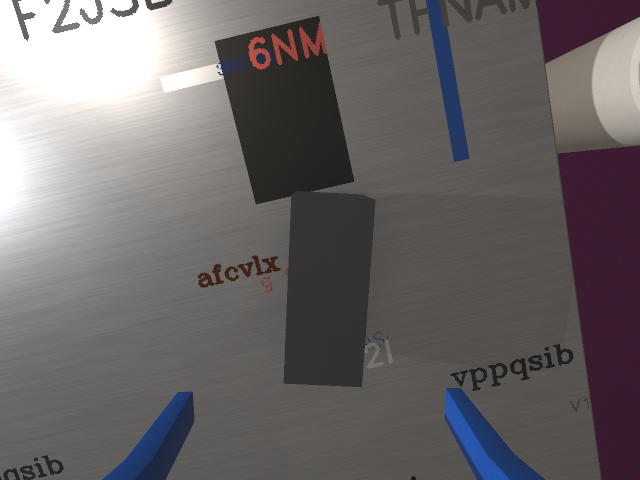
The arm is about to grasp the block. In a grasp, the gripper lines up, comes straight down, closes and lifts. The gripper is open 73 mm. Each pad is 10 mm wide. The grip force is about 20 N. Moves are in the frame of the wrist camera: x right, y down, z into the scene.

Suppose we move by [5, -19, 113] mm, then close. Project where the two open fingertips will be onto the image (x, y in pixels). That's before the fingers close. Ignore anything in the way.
[263, 292] and [391, 290]

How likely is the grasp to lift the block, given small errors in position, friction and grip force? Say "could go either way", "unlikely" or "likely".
likely
